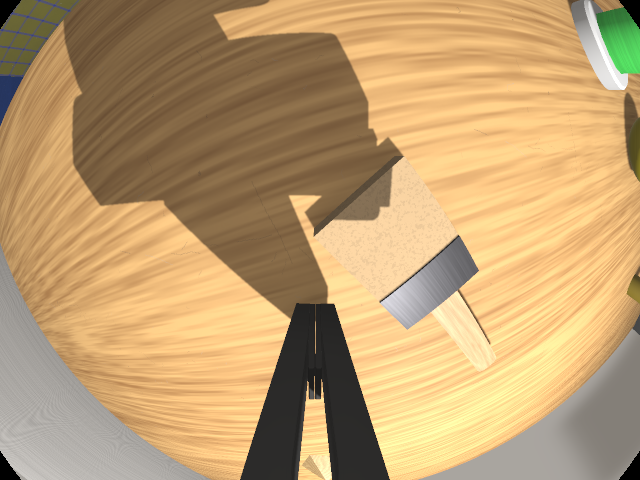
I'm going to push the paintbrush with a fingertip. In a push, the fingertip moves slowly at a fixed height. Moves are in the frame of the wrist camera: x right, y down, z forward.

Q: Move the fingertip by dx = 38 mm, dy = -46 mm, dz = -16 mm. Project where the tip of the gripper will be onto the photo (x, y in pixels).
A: [401, 228]

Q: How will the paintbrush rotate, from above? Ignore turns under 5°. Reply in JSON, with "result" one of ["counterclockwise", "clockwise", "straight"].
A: {"result": "clockwise"}

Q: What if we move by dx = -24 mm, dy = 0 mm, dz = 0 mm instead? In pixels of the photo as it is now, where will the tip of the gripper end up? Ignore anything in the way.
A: [269, 320]

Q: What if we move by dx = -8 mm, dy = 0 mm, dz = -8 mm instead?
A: [298, 326]

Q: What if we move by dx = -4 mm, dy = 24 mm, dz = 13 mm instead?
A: [308, 351]

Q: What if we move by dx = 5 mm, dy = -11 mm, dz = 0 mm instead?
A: [325, 299]

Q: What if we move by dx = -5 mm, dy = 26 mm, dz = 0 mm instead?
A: [306, 365]
